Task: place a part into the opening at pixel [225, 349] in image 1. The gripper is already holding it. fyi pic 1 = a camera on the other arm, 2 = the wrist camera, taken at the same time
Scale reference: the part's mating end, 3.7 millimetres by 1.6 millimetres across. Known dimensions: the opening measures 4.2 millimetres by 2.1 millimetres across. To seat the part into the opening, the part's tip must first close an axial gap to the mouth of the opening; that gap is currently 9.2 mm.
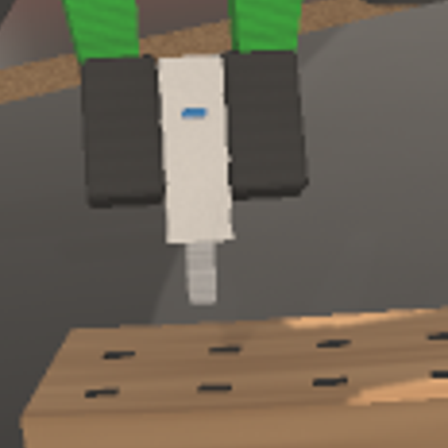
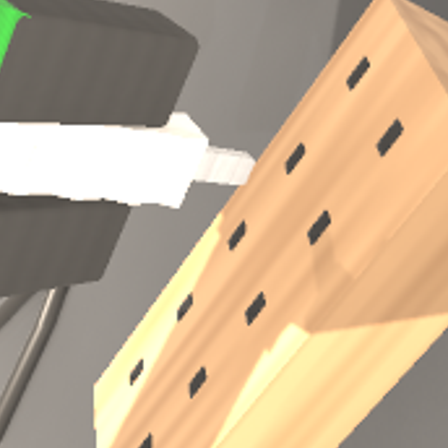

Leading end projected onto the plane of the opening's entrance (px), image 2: (314, 188)
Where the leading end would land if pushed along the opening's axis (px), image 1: (210, 366)
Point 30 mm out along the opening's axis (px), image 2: (54, 160)
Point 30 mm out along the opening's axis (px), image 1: (202, 139)
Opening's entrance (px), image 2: (318, 227)
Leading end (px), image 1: (203, 302)
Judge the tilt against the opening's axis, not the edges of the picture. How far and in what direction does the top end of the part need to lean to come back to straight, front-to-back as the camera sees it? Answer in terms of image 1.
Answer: 11° toward the camera
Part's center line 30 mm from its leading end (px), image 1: (189, 75)
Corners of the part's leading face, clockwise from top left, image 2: (250, 155), (255, 161), (245, 183), (240, 177)
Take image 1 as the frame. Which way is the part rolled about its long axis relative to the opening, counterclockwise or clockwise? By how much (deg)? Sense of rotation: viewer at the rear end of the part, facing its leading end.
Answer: Can't tell exactly from this view: somewhere between 6 degrees counterclockwise and 36 degrees counterclockwise. I'd look again from closer, or from another side.
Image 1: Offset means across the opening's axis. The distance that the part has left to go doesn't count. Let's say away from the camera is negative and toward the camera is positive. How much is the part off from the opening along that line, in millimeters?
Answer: +5 mm
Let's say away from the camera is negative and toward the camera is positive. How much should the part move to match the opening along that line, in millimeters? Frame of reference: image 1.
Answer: -5 mm
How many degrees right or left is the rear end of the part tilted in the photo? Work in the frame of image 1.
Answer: 3° right.
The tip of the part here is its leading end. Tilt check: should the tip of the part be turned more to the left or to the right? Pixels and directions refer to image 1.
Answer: right
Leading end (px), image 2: (247, 169)
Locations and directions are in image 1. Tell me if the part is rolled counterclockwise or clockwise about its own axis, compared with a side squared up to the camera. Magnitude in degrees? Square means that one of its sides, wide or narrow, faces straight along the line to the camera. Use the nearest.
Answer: Can't tell exactly from this view: somewhere between 24 degrees clockwise and 41 degrees counterclockwise. I'd look again from closer, or from another side.
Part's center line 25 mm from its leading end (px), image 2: (15, 138)
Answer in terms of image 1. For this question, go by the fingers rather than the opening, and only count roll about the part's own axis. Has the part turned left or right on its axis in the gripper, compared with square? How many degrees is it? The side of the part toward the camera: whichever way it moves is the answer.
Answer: Unclear from this view: somewhere between 26 degrees left and 4 degrees right. A closer look or another angle would help.
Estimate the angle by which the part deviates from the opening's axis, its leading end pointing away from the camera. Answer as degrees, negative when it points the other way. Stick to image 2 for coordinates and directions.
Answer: +9
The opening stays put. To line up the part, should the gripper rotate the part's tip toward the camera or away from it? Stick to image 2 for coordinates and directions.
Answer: Rotate the tip 9° toward the camera.
